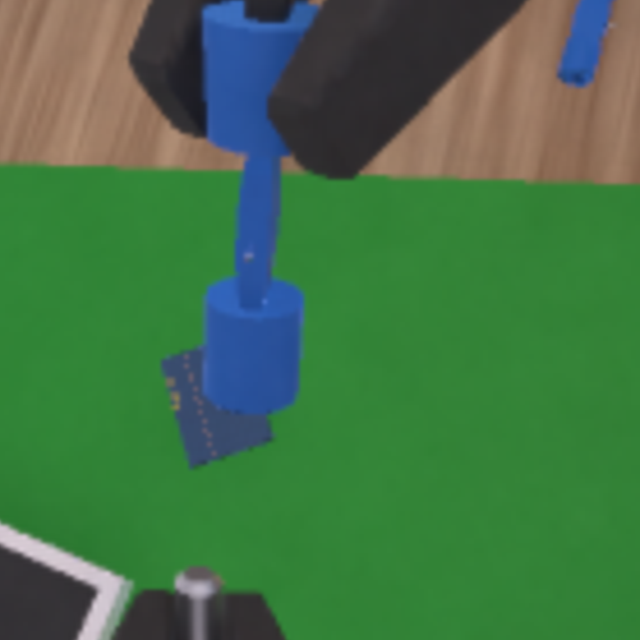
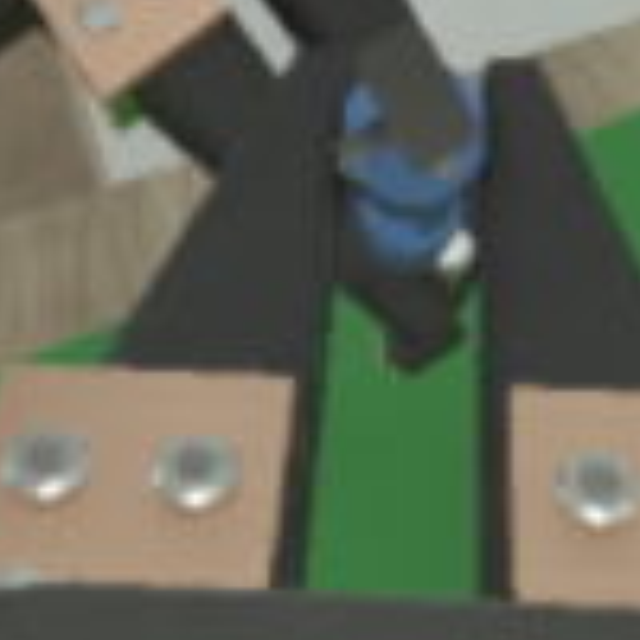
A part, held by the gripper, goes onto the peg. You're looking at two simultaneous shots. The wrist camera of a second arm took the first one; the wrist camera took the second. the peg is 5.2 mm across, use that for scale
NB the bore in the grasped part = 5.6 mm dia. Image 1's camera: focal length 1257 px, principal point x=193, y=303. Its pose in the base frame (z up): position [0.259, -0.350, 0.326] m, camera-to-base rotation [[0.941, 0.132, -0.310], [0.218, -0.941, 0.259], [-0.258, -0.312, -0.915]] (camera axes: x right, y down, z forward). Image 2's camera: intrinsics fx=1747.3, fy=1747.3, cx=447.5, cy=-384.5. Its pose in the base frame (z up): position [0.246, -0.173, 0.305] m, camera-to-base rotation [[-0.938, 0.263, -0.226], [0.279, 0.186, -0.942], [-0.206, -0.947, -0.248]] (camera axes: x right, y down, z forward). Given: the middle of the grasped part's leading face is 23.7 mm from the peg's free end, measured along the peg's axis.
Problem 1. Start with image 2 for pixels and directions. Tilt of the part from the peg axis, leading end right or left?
Right
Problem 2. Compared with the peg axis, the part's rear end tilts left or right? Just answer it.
Left
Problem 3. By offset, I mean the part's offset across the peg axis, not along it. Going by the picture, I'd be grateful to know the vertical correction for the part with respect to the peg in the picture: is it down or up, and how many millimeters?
Up, 2 mm
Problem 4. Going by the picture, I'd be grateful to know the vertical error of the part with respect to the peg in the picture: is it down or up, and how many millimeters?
Down, 2 mm
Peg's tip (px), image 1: x=198, y=573
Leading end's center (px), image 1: x=250, y=392
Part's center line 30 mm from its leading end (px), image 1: x=265, y=99
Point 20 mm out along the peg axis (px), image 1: x=197, y=413
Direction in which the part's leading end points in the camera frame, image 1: [-0.02, 0.90, 0.44]
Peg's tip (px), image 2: x=449, y=247
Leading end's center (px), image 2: x=410, y=220
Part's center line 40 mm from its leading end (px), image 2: x=415, y=122
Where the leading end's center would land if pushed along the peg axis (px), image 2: x=398, y=261
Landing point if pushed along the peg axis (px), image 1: x=247, y=587
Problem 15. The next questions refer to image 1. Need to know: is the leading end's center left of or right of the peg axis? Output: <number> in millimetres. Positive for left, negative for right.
-5
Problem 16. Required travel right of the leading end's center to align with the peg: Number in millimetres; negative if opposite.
-5
